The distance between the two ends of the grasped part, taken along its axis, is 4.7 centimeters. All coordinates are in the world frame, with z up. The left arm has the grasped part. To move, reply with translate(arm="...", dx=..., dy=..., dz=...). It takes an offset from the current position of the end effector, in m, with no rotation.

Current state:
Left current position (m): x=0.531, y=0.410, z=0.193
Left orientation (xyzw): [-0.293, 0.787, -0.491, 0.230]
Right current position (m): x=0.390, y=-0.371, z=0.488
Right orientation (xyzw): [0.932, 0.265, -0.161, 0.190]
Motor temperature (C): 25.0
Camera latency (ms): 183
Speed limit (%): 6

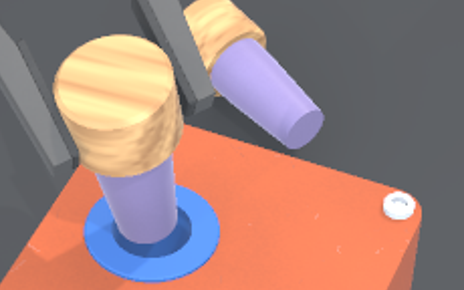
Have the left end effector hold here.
translate(arm="left", dx=0.000, dy=0.000, dz=0.000)
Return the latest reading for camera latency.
183 ms
